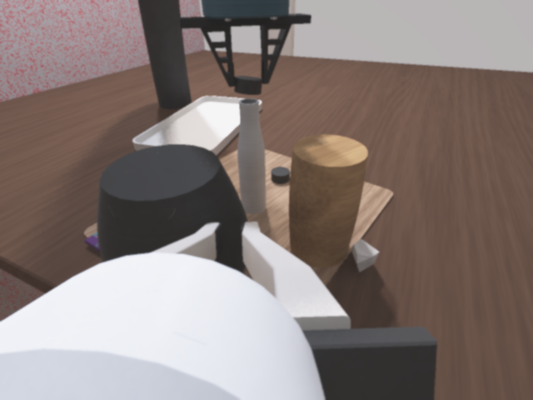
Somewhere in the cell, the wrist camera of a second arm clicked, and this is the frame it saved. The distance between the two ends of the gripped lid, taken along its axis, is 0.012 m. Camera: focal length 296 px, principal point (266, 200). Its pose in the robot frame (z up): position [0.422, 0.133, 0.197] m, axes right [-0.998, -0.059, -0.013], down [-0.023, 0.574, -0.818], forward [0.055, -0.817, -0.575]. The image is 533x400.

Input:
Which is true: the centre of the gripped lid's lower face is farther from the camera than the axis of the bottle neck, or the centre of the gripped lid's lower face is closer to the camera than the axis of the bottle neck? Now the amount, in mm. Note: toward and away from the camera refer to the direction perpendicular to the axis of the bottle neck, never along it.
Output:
Hard to tell from this view: probably between 10.0 mm closer and 3.0 mm farther. I'd look again from closer, or from another side.
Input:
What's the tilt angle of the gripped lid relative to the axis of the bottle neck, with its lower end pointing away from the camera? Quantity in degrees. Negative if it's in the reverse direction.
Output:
-6
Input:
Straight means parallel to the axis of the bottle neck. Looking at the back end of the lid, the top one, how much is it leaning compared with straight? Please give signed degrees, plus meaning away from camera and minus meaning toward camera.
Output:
+6°
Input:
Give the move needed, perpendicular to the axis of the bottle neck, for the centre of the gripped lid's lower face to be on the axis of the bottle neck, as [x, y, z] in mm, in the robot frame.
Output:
[-0.6, -0.5, 0.0]
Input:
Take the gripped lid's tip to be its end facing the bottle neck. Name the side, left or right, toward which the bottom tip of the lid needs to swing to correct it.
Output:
right
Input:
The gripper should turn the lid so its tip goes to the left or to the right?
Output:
So the tip goes to the right.
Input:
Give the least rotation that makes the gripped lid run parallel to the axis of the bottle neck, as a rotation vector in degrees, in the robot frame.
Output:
[-7, 6, 0]
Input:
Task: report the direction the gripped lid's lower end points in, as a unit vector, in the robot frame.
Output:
[0.11, 0.11, -0.99]
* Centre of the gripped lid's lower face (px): (247, 92)
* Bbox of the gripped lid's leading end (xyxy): [234, 89, 261, 95]
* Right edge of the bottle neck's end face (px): (258, 100)
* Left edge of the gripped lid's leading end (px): (234, 91)
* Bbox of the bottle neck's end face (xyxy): [238, 98, 258, 104]
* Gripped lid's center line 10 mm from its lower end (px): (248, 80)
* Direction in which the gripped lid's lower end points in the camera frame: [-0.10, 0.87, 0.48]
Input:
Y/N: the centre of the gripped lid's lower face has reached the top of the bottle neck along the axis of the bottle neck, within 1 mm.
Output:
No
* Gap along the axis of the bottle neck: 7.8 mm
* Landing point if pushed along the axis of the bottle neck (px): (248, 101)
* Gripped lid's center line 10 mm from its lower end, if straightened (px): (247, 80)
